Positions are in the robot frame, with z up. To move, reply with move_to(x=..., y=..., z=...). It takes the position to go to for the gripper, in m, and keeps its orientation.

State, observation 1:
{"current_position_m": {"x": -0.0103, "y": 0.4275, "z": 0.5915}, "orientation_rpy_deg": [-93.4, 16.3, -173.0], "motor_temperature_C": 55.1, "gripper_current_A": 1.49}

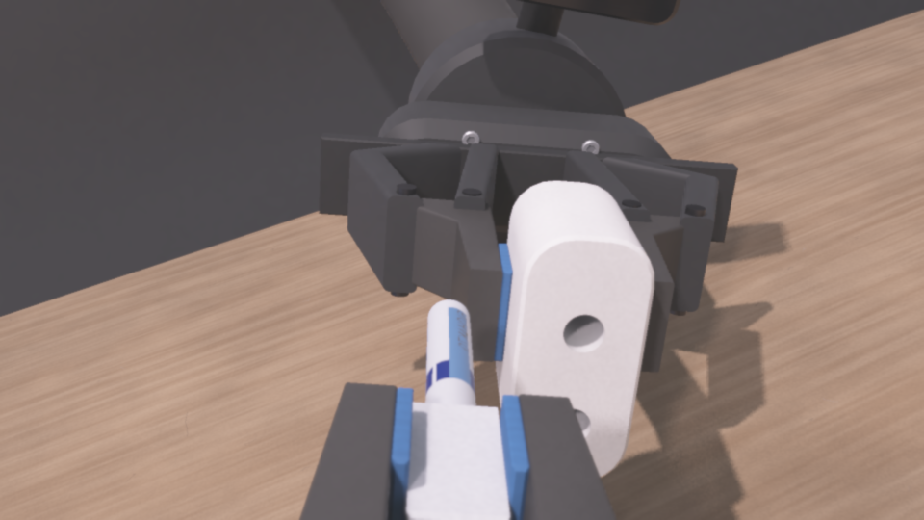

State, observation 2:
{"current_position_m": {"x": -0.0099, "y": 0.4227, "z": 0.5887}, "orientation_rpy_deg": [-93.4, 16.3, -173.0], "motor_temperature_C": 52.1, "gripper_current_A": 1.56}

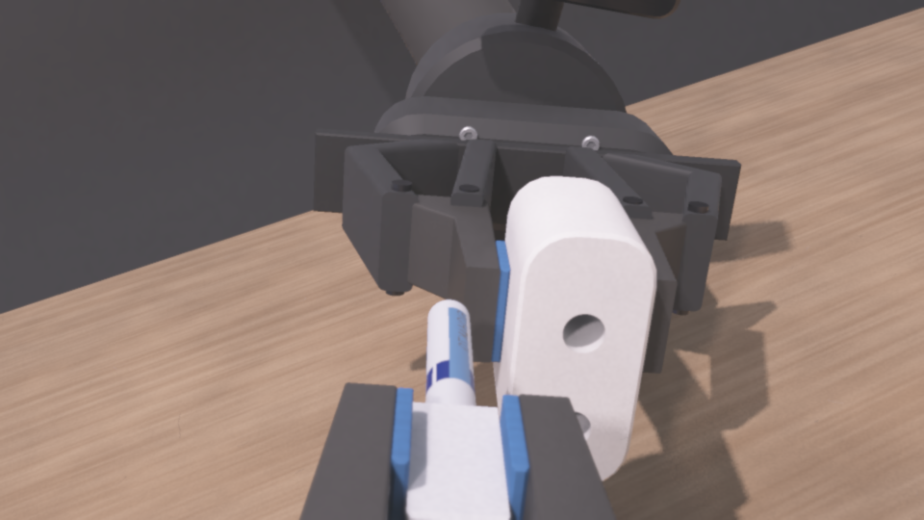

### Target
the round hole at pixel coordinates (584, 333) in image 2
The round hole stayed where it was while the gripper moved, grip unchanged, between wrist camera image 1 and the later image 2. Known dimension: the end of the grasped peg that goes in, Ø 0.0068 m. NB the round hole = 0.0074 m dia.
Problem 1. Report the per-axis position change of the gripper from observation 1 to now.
{"x": 0.0004, "y": -0.0048, "z": -0.0028}
